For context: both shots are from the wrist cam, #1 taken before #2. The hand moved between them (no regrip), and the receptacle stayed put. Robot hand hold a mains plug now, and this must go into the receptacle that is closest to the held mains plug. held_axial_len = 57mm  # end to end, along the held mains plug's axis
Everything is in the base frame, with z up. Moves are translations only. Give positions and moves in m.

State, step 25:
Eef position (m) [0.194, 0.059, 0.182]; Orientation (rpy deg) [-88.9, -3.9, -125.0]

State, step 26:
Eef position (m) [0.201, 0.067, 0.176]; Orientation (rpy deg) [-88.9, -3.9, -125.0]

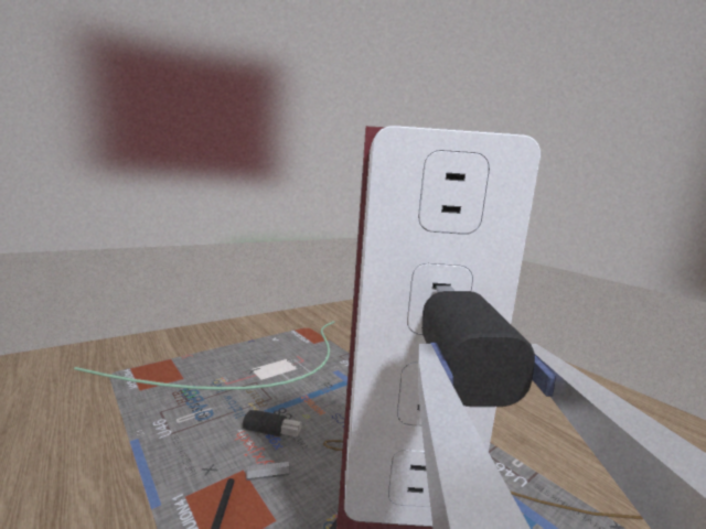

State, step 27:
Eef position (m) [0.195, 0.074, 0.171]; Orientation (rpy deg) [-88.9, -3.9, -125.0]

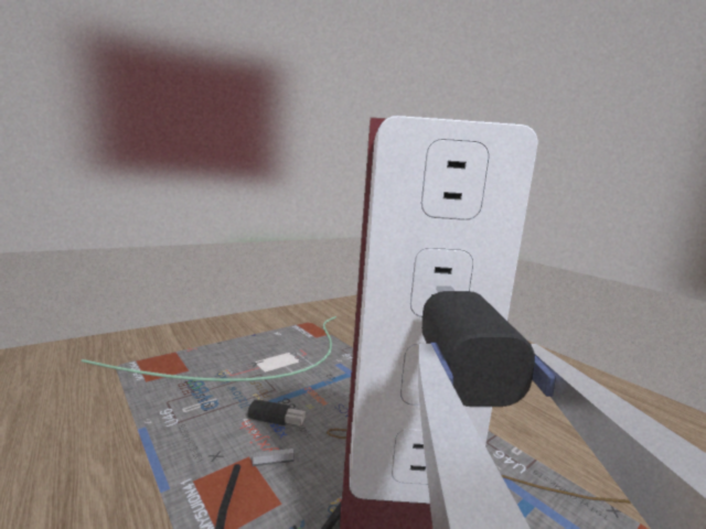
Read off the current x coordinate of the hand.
0.195
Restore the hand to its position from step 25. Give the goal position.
[0.194, 0.059, 0.182]
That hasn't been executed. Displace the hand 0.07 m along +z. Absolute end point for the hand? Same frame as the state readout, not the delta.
[0.195, 0.074, 0.241]
